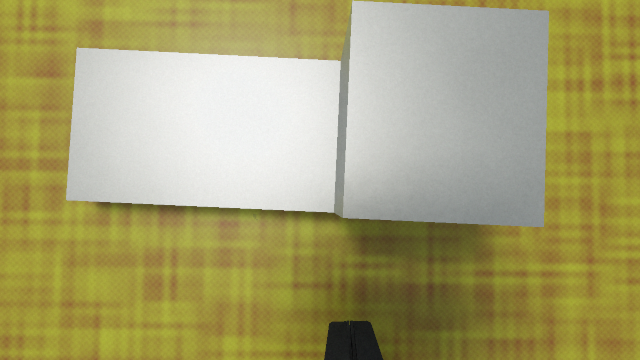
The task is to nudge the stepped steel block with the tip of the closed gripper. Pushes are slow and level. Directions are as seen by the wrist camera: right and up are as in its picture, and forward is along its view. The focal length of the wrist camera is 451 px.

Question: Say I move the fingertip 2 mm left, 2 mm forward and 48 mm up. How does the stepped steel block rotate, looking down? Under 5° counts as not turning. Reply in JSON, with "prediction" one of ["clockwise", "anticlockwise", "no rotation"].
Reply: {"prediction": "no rotation"}
